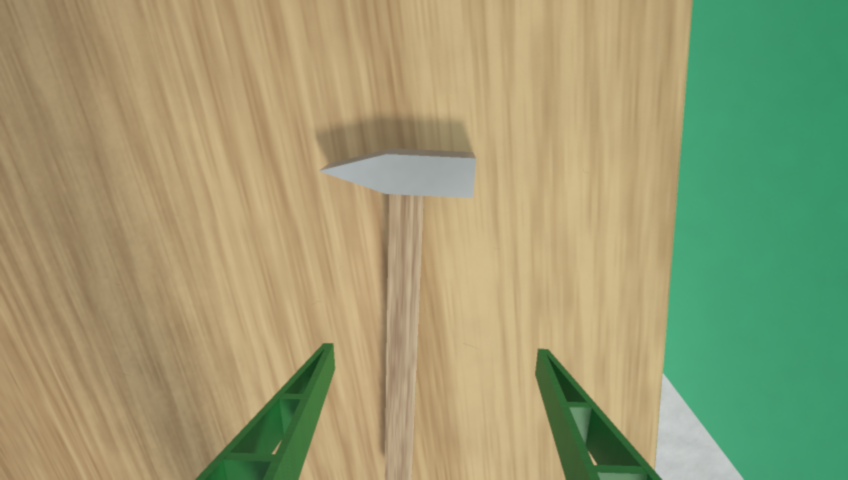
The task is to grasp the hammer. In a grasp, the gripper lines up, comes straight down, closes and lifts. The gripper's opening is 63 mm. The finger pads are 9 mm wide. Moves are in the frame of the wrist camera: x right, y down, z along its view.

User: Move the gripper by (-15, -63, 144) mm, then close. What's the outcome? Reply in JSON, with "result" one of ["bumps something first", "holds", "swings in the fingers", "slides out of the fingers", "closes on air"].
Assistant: {"result": "bumps something first"}

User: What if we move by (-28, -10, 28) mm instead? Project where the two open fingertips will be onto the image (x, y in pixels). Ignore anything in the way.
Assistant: (276, 309) and (442, 313)

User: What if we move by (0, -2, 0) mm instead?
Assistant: (334, 351) and (536, 356)

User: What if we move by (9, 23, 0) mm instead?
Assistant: (361, 429) and (563, 435)

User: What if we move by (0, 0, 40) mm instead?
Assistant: (354, 330) and (510, 333)

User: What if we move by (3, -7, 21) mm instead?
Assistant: (353, 322) and (528, 326)

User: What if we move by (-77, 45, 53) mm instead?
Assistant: (181, 426) and (325, 431)

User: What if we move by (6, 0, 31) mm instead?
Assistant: (366, 334) and (531, 339)

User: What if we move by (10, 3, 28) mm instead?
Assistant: (376, 345) and (545, 349)
